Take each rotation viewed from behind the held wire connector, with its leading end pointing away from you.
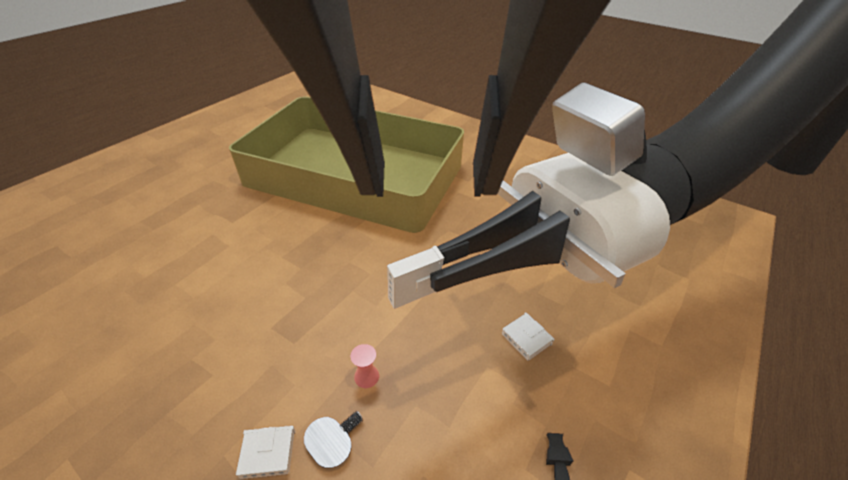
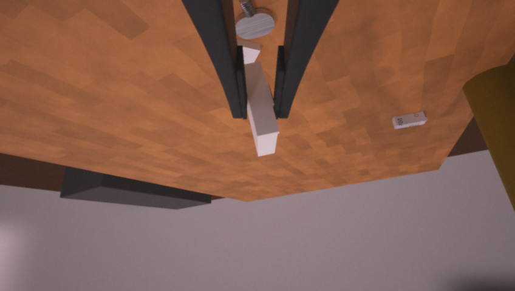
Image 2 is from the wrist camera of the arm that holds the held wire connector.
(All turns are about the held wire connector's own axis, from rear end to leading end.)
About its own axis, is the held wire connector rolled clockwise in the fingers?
No

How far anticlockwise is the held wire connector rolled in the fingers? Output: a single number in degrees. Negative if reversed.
13
